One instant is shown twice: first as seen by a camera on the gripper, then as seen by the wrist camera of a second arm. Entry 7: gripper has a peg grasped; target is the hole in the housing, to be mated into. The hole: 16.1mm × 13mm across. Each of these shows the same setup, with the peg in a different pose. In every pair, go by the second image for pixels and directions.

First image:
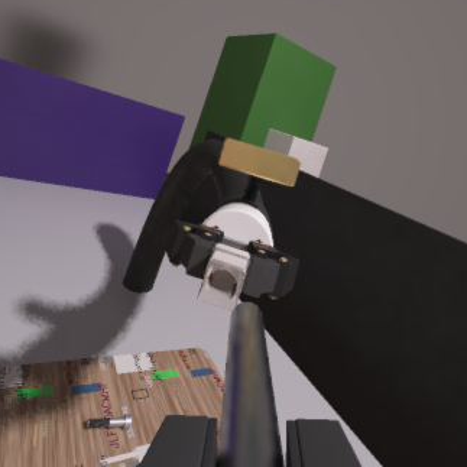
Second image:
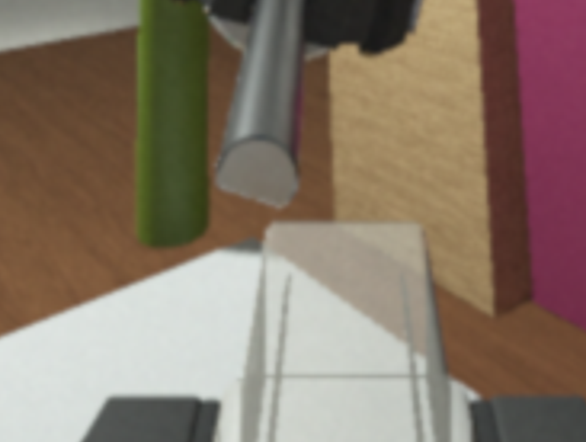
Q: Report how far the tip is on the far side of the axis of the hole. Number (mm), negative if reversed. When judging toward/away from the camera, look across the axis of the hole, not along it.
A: +1.9

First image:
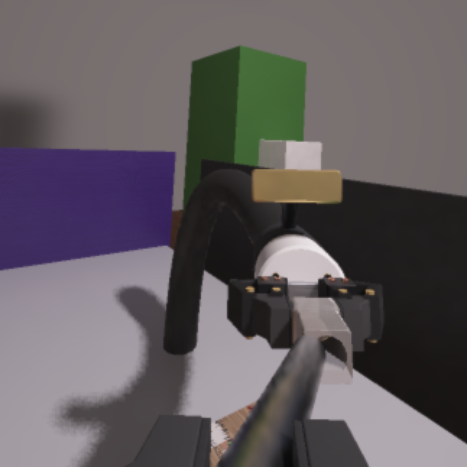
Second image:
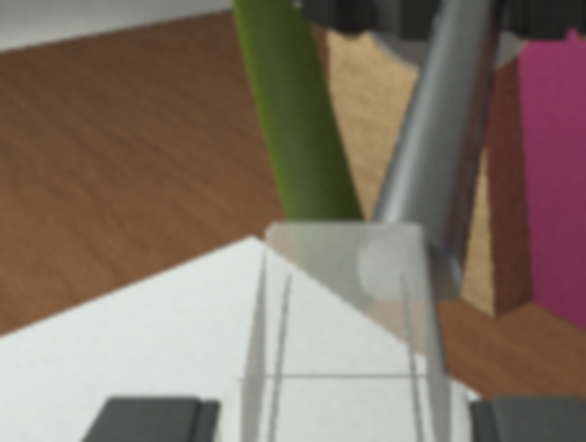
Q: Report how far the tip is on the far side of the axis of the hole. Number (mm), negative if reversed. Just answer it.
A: -1.1

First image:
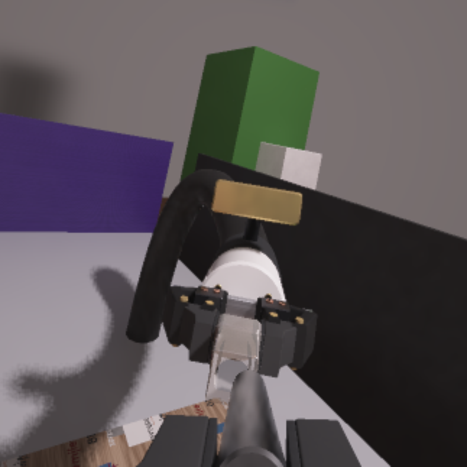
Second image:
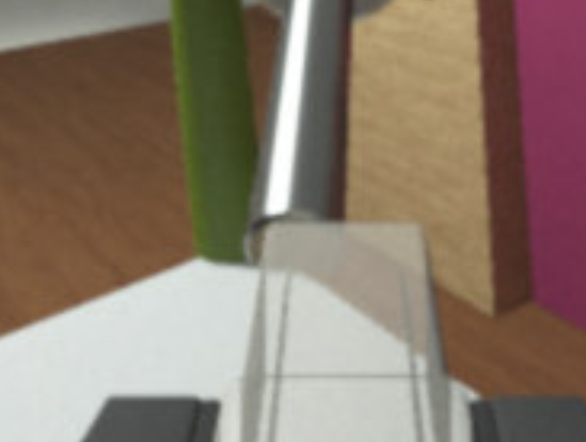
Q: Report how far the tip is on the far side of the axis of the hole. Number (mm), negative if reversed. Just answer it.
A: -0.7

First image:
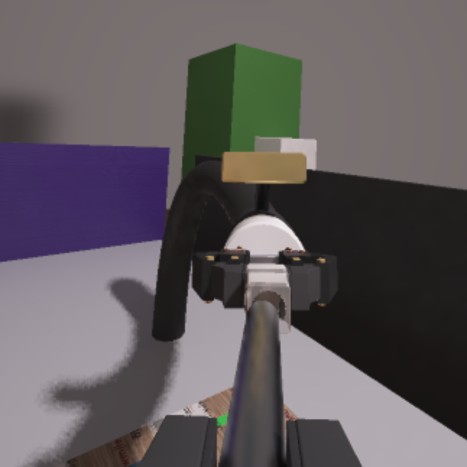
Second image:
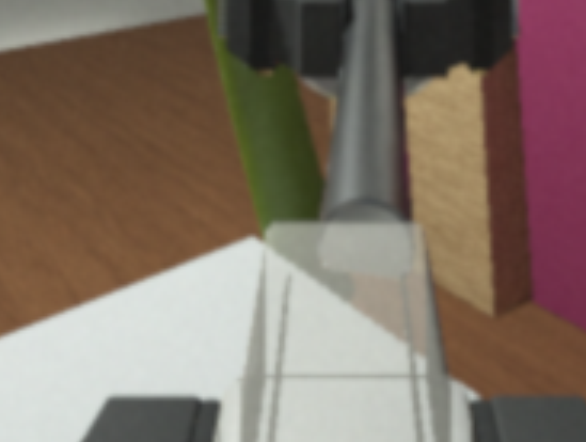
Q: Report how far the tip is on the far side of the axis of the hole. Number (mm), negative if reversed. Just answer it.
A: +0.1

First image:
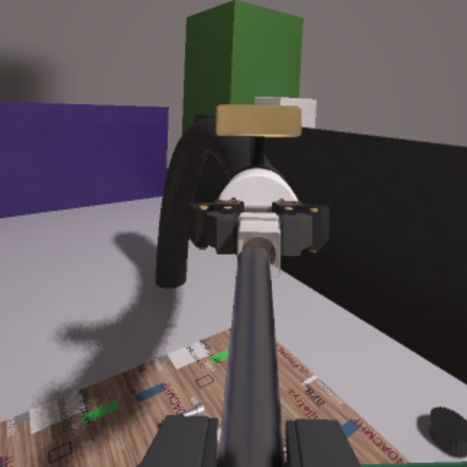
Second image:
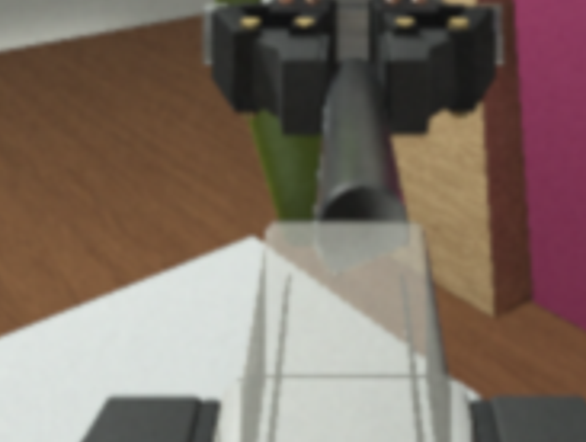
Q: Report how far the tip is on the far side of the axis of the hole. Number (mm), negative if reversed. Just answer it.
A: -1.0

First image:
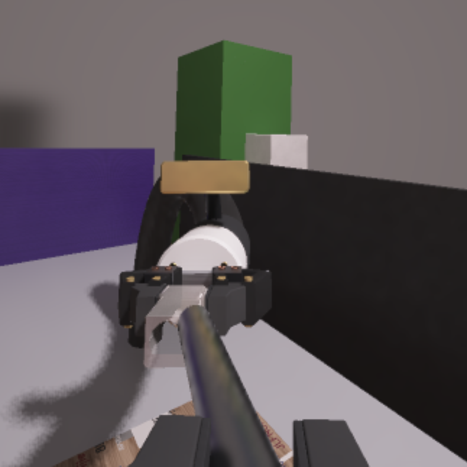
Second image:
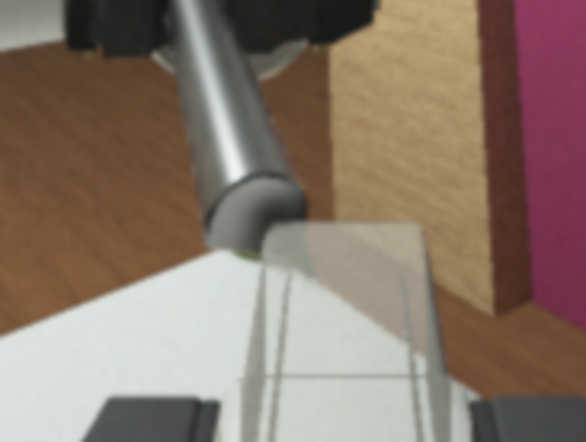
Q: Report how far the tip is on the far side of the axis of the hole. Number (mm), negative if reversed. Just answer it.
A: -7.2
